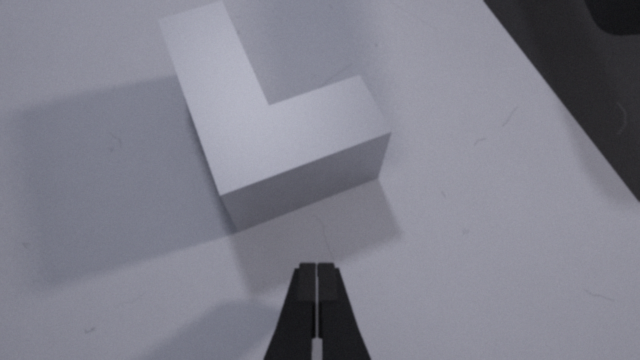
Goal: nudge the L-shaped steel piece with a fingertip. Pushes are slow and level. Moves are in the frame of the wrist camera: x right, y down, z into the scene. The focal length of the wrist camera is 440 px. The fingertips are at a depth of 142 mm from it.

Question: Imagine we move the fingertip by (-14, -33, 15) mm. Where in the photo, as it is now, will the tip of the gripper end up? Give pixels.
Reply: (277, 176)

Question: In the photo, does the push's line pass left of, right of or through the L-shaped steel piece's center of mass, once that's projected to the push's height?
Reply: Through it

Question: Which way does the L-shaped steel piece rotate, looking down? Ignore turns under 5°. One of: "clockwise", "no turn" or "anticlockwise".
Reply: no turn

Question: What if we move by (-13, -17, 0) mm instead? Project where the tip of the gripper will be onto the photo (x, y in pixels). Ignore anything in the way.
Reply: (275, 225)
